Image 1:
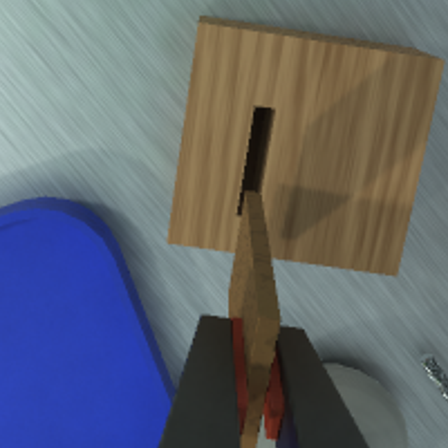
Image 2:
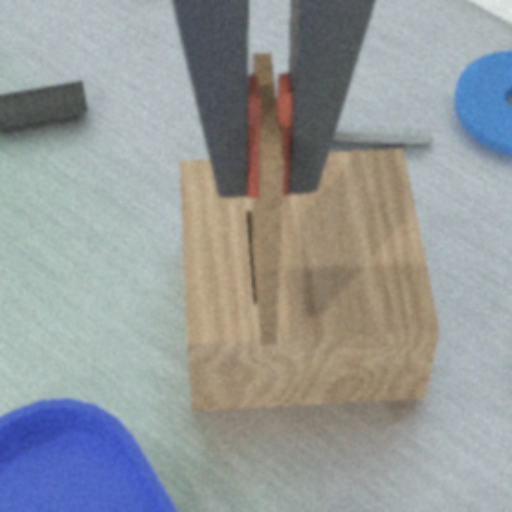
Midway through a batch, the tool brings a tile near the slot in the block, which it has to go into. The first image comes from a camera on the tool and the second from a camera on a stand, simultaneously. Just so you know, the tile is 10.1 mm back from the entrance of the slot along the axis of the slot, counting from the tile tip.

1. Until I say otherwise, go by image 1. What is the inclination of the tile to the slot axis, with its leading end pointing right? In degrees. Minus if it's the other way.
+1
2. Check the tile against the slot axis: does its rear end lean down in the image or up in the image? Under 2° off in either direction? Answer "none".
down
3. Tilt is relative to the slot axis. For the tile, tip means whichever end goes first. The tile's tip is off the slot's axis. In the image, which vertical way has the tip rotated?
Up
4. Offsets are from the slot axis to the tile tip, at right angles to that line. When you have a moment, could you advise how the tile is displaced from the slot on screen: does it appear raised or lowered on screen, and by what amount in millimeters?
Lowered, 17 mm
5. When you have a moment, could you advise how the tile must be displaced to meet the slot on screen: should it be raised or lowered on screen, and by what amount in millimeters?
Raised, 17 mm
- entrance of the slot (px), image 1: (255, 163)
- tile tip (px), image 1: (244, 243)
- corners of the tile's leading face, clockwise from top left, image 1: (245, 190), (261, 192), (243, 294), (228, 292)
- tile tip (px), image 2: (264, 293)
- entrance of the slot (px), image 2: (259, 255)
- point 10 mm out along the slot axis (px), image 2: (259, 231)
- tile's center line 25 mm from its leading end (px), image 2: (265, 233)
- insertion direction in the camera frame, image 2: [0.03, 0.68, 0.74]
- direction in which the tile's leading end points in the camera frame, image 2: [0.03, 0.64, 0.77]
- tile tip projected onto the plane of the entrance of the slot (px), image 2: (263, 317)
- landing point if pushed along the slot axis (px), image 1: (242, 231)
